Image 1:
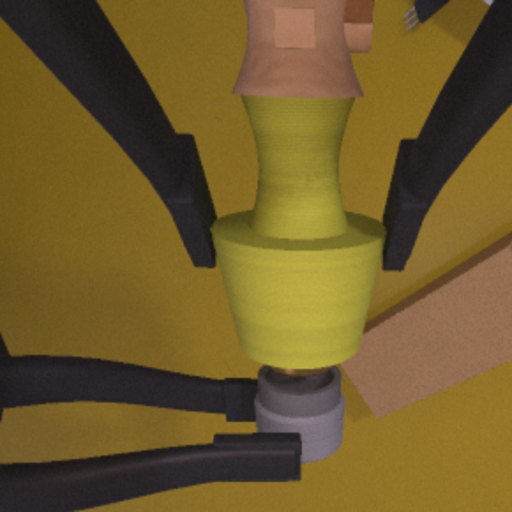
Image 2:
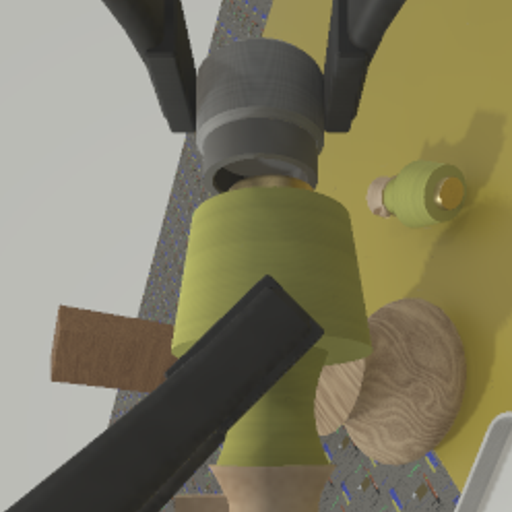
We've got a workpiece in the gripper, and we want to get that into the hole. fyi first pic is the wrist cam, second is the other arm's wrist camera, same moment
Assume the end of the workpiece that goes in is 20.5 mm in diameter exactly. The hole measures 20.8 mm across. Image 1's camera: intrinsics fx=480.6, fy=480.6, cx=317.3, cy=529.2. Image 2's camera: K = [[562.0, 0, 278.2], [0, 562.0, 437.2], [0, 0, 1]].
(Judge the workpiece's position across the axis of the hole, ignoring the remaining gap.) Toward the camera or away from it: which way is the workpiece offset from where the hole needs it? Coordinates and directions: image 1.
Away
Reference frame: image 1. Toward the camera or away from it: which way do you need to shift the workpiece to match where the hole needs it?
Toward
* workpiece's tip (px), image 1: [300, 362]
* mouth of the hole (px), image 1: [299, 374]
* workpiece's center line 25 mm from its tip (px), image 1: [299, 273]
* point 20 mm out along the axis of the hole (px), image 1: [299, 306]
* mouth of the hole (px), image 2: [260, 183]
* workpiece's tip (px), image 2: [271, 195]
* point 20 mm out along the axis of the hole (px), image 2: [261, 270]
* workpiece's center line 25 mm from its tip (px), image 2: [271, 304]
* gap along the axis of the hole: 2.6 mm
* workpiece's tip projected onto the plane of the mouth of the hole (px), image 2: [271, 183]
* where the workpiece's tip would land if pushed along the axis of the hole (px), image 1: [300, 370]
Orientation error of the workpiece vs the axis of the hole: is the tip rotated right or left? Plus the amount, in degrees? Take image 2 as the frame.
0°
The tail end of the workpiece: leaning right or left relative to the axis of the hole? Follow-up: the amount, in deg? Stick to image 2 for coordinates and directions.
0°
